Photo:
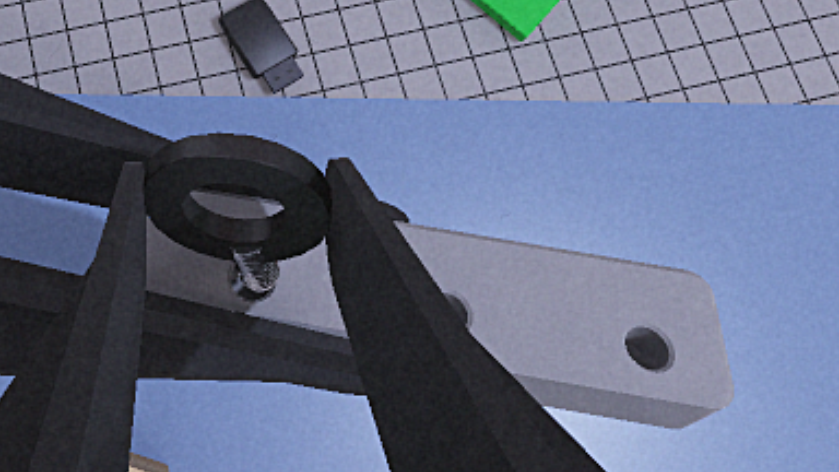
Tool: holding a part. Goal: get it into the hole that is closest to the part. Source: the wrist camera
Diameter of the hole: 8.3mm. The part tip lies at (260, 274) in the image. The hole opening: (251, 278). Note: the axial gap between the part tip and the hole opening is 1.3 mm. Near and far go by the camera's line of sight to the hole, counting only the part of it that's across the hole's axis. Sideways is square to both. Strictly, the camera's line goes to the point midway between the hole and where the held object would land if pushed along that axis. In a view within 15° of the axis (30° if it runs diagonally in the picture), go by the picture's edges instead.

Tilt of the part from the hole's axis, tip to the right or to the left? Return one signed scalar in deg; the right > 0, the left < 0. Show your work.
Tip at (260, 274)
30 mm back along its center line: (230, 185)
If it were straight, that would be at (283, 206)
The difference has a component of 57.2 px to the left
At about 5.9 px/mm, that's 57.2 / 5.9 = 9.7 mm
Its rear end leans asin(9.7 / 30) = 19° that way, so its tip points to the right
Final answer: 19
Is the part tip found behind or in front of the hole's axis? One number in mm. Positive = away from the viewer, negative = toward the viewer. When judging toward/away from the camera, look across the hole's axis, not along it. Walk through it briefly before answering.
Tip at (260, 274), hole at (251, 278)
Gap along the axis ≈ 1.3 mm
Pushed straight in, it lands at (259, 276)
Its miss has a component of 3.8 px away from the viewer
Scale that way ≈ 4.82 px/mm
Offset = 3.8 / 4.82 = 0.8 mm
Final answer: 0.8
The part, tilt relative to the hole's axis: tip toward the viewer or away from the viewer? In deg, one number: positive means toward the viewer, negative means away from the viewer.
3
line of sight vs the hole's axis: 23 deg
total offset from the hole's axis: 1.5 mm
